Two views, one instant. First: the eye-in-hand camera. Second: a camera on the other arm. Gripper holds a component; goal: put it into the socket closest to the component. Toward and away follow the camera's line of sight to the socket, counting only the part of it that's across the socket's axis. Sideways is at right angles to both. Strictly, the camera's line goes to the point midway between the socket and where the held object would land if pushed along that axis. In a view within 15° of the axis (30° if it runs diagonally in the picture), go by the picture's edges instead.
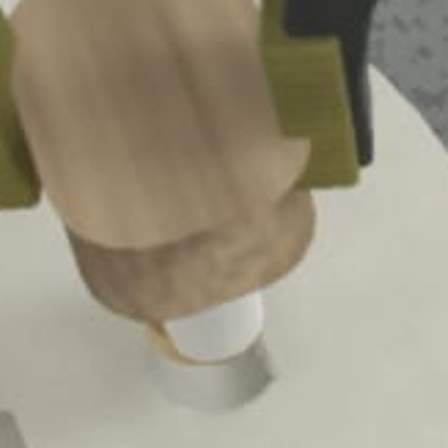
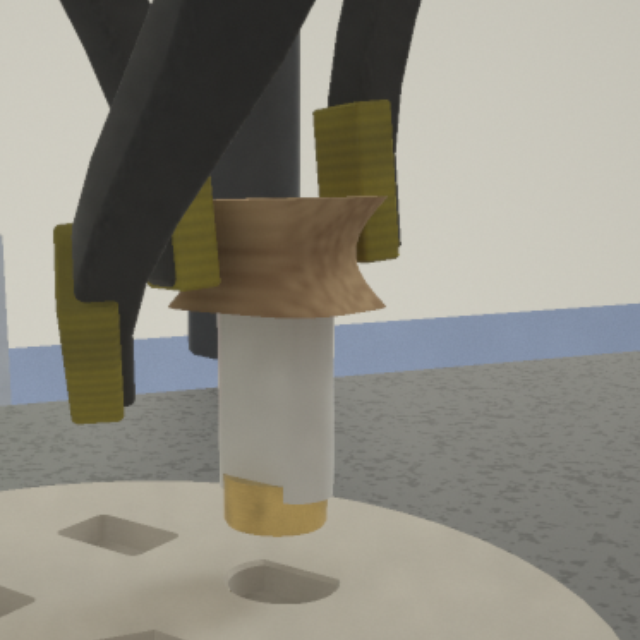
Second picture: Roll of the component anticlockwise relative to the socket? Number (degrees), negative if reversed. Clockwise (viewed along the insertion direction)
-5
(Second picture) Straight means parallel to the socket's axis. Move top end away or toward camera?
toward
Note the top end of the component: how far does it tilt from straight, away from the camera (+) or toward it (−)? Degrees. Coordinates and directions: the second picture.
2°
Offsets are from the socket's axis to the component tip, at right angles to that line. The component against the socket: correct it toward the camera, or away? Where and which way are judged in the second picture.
toward the camera
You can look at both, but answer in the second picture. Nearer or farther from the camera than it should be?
farther
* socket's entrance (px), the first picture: (215, 347)
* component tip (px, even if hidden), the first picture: (207, 307)
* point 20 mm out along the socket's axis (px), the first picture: (199, 296)
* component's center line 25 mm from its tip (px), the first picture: (188, 228)
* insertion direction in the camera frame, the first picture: [-0.07, 0.48, 0.87]
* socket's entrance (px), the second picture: (281, 580)
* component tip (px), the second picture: (275, 521)
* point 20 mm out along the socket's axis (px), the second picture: (281, 475)
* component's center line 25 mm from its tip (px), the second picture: (274, 386)
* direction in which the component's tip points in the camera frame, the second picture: [0.02, 0.98, 0.19]
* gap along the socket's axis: 10.7 mm
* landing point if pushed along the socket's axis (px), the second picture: (275, 576)
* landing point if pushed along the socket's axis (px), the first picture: (215, 333)
